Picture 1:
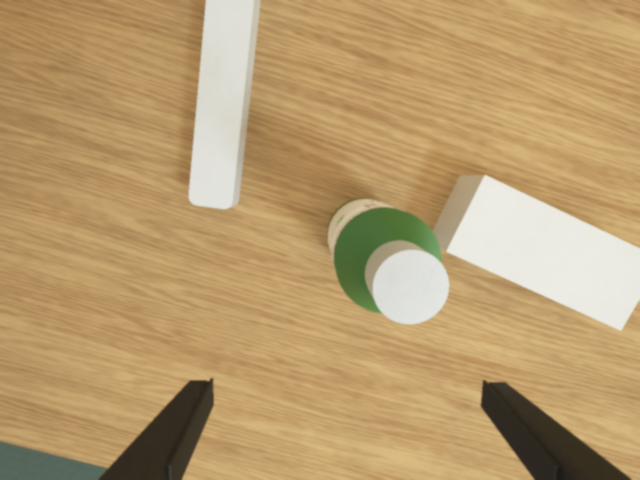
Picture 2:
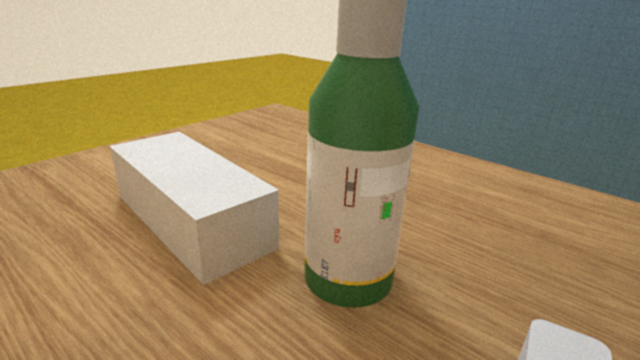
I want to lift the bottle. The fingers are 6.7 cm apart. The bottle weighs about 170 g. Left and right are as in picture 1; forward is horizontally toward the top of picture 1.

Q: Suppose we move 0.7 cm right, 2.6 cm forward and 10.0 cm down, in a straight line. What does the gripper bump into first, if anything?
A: The bottle
